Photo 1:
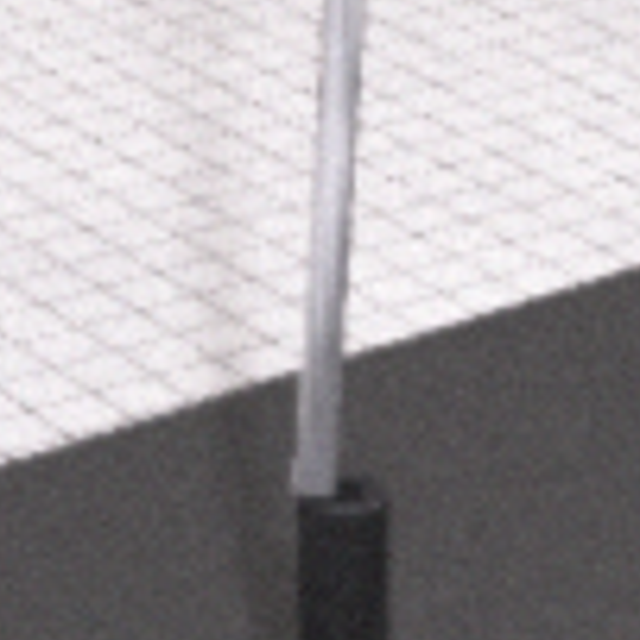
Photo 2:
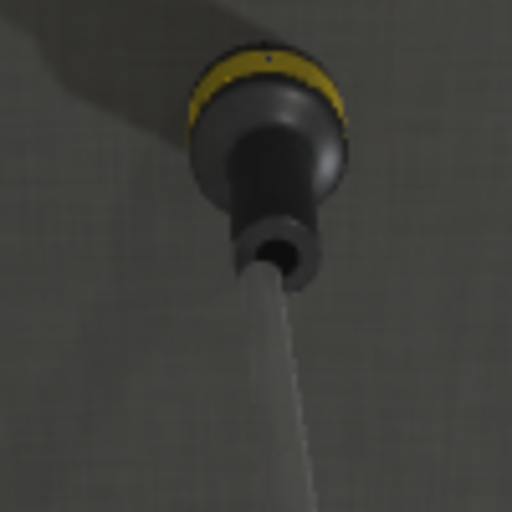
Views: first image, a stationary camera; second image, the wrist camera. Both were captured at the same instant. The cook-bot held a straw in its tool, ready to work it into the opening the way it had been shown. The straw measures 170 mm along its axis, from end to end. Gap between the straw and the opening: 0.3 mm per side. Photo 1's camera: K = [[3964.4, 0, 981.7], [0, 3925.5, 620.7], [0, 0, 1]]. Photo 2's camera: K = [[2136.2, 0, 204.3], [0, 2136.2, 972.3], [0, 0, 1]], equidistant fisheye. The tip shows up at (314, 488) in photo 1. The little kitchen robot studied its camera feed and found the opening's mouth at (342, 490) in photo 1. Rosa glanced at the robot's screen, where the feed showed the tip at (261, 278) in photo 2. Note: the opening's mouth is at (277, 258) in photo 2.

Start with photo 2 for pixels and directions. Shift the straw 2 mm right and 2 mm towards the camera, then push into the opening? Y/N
No. Tilt the straw's rear end 4.1° away from the camera, pivoting on its tip. Then make that move, and push it straight in.
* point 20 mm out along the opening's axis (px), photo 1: (340, 339)
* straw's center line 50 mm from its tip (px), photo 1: (338, 92)
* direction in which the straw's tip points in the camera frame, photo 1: [-0.13, 0.89, 0.44]
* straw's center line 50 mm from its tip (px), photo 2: (283, 452)
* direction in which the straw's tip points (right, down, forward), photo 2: [-0.02, -0.63, 0.78]
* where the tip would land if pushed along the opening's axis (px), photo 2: (260, 277)
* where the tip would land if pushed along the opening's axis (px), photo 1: (314, 491)
